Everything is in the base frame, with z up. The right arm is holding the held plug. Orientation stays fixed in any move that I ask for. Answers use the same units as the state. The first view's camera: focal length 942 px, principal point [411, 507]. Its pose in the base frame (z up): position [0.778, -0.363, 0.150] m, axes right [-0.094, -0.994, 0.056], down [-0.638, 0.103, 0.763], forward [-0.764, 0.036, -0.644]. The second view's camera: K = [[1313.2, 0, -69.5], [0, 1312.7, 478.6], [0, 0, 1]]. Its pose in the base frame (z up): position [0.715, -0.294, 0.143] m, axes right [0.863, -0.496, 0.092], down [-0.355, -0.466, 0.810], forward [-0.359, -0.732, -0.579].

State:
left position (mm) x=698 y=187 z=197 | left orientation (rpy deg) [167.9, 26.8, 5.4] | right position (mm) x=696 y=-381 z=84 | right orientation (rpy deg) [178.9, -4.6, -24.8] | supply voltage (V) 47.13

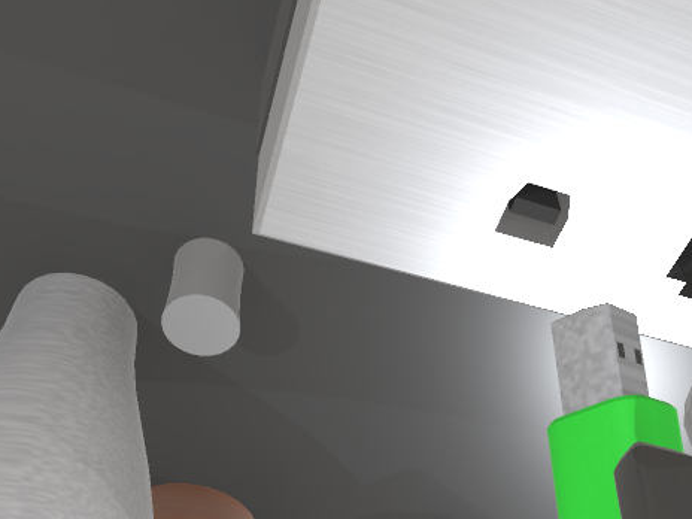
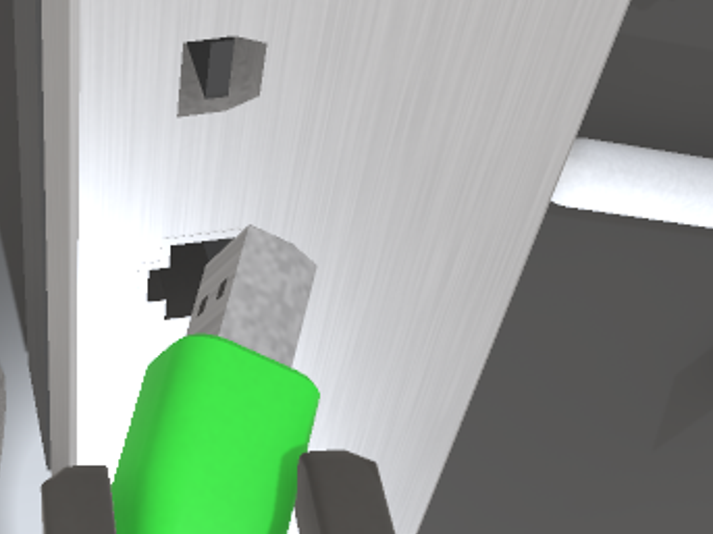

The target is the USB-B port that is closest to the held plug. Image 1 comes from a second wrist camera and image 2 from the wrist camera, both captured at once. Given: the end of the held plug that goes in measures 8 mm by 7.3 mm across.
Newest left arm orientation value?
[167.9, 26.8, 5.4]

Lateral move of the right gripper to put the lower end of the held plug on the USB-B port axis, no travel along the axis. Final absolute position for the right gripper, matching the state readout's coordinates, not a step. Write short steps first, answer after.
Now at x=696 y=-381 z=84
Move by x=2 y=4 z=0
x: 696 + 2 = 698
y: -381 + 4 = -377
z: 84 + 0 = 84
Final answer: x=698 y=-377 z=84
